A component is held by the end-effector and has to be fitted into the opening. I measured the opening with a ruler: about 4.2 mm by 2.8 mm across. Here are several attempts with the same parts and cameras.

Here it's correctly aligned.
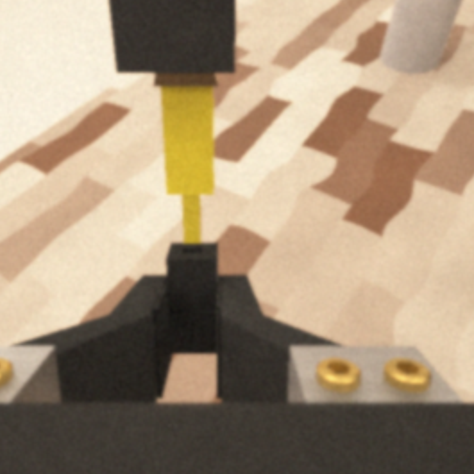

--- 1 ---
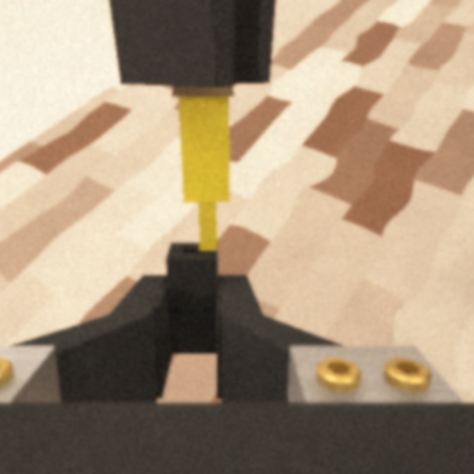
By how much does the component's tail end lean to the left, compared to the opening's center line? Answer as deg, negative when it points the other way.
1
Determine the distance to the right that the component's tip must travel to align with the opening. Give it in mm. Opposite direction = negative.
-3.4
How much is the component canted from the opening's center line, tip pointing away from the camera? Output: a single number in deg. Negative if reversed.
-1
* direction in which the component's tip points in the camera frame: [0.01, 0.93, 0.36]
